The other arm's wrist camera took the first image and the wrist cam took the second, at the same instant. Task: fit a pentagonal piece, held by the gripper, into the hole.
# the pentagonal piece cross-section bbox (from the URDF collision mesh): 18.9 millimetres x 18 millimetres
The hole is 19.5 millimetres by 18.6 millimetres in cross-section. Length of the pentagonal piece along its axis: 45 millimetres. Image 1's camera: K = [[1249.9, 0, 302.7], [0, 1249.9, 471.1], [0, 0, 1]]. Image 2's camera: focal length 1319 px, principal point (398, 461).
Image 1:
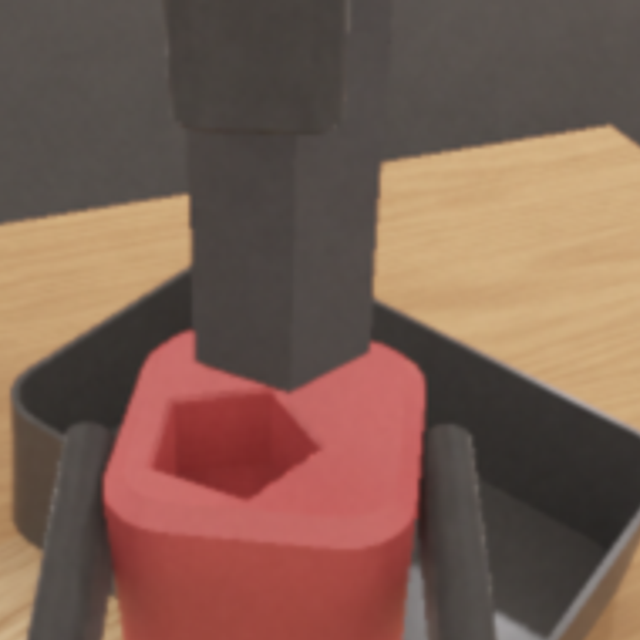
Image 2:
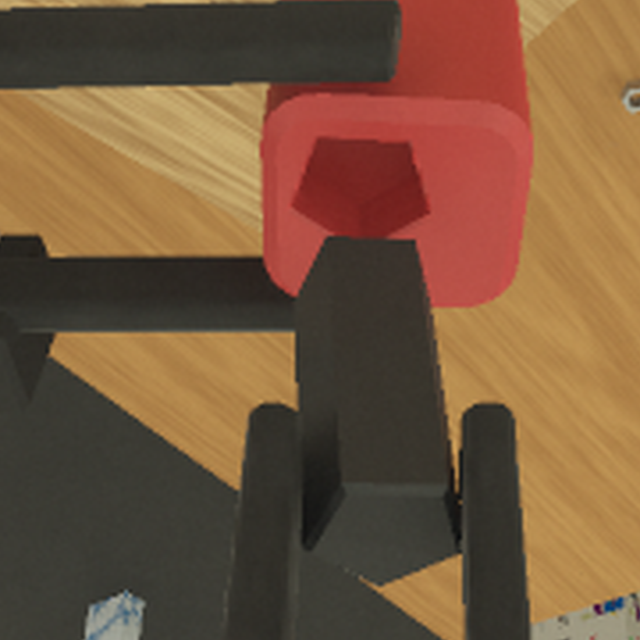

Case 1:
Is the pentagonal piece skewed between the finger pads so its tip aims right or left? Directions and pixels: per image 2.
left

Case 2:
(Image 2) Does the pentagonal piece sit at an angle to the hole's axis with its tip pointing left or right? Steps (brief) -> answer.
Tip at (364, 282)
30 mm back along its center line: (379, 443)
If it were straight, that would be at (358, 443)
The difference has a component of 20.7 px right
At about 8.39 px/mm, that's 20.7 / 8.39 = 2.5 mm
Its back end leans asin(2.5 / 30) = 5° that way, so its tip points left
Answer: left

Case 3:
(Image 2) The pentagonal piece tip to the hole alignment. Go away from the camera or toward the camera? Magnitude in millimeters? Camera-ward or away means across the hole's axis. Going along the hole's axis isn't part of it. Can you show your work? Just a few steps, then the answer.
Image 2: tip at (364, 282), hole at (361, 193)
Image 1: tip at (279, 349), hole at (232, 437)
Let g be the gap along the axis, d the offset away from image 2's camera, and s the offset to the right in image 2
s ≈ 1.0 mm
In image 2 it looks 11.5 mm out along the axis: 0.58 g + 0.81 d = 11.5
In image 1 it looks 9.5 mm out along the axis: 0.76 g - 0.12 d + 0.64 s = 9.5
Solving: g = 12.5 mm, d = 5.3 mm
Answer: toward, 5.3 mm

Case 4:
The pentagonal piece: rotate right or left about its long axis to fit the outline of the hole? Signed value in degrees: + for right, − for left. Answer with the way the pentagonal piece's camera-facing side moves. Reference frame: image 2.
-4

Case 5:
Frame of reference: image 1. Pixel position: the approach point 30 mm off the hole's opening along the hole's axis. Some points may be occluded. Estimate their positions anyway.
(225, 208)

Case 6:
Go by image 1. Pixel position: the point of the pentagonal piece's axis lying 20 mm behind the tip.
(281, 177)

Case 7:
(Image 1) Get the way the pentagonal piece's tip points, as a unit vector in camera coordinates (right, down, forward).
[-0.02, 0.80, 0.60]

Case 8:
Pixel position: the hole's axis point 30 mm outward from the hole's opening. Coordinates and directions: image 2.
(354, 339)

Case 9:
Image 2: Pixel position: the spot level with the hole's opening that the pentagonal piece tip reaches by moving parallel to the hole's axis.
(366, 225)

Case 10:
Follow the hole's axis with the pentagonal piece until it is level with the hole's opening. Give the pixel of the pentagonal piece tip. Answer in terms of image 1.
(278, 436)
